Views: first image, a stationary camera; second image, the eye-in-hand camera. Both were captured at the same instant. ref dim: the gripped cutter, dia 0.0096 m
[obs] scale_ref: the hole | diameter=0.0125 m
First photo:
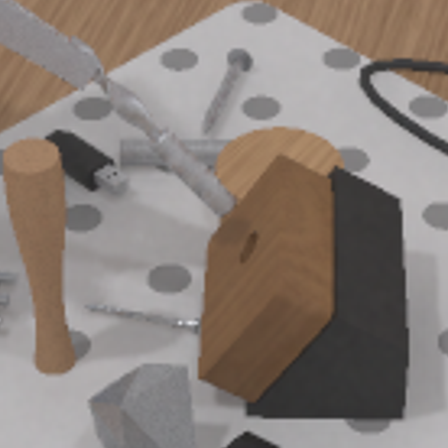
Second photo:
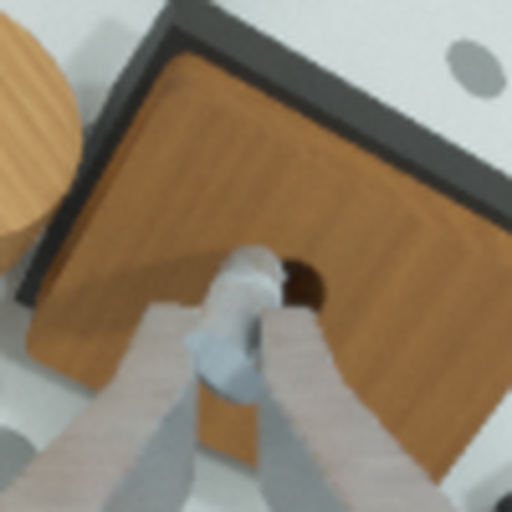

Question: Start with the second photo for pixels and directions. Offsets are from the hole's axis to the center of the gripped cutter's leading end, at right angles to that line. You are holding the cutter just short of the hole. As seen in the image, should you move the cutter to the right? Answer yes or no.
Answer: Yes
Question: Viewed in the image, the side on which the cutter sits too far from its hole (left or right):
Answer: Left
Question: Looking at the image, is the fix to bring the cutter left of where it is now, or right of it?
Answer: The fix is to bring it right.
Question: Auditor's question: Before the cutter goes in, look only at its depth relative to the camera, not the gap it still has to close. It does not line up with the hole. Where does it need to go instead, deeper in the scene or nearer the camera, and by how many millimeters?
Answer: Deeper in the scene, 9.0 mm
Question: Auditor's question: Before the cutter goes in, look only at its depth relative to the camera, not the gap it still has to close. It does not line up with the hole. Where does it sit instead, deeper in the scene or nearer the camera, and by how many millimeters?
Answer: Nearer the camera, 9.0 mm
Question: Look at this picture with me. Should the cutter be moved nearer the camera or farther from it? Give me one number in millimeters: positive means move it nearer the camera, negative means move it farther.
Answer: -9.0 mm
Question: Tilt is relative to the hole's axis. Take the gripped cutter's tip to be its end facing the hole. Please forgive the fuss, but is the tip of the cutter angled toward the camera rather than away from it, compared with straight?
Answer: No
